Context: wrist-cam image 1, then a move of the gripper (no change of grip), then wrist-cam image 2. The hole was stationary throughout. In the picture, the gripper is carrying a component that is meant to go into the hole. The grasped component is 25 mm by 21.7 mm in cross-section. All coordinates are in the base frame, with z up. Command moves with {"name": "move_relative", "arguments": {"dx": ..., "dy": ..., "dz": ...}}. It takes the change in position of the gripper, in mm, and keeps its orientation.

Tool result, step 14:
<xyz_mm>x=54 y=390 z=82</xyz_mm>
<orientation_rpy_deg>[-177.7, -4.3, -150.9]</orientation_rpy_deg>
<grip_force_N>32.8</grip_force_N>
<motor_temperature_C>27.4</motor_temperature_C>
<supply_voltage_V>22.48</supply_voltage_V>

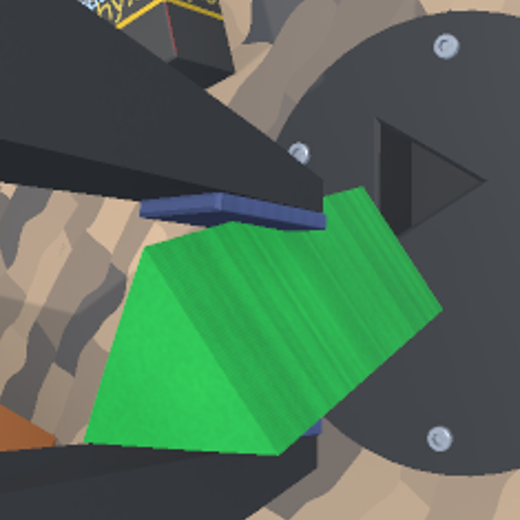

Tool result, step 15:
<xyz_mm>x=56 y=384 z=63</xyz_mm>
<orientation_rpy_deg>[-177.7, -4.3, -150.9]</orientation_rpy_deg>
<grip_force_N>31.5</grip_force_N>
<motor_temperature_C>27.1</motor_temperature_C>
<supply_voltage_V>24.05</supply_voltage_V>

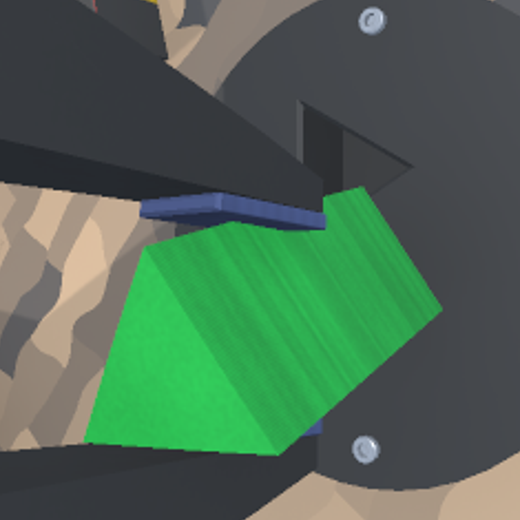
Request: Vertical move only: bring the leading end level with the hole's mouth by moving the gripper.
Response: {"name": "move_relative", "arguments": {"dx": 0, "dy": 0, "dz": -5}}
